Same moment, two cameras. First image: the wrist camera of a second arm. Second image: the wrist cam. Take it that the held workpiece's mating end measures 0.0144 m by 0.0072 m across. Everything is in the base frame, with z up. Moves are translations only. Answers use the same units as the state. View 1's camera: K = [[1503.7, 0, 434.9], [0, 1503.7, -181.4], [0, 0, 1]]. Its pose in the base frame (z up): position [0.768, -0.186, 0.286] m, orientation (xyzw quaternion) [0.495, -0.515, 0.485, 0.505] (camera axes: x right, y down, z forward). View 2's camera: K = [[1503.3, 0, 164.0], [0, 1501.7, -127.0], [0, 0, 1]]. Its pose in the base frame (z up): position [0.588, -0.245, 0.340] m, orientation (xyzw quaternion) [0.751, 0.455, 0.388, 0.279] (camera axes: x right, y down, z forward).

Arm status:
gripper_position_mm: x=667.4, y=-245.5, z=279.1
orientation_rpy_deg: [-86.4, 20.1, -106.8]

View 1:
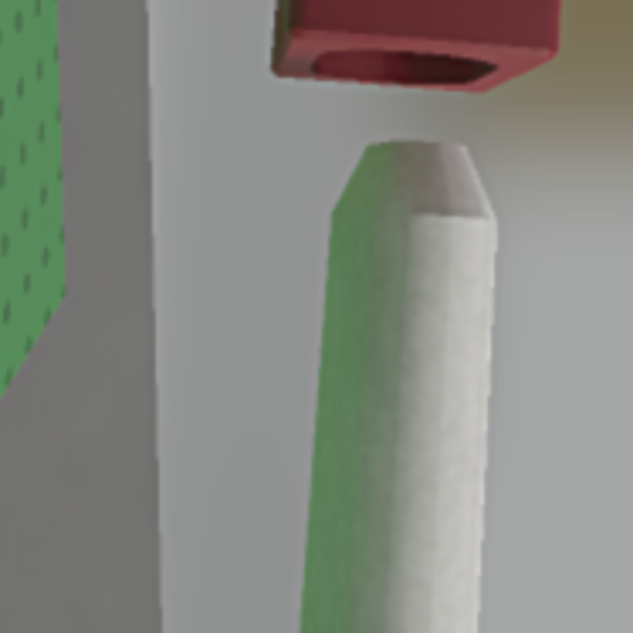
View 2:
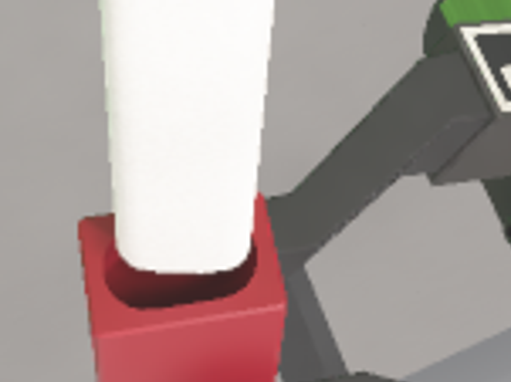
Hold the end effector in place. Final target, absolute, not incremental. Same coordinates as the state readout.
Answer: x=667.4, y=-245.5, z=279.1
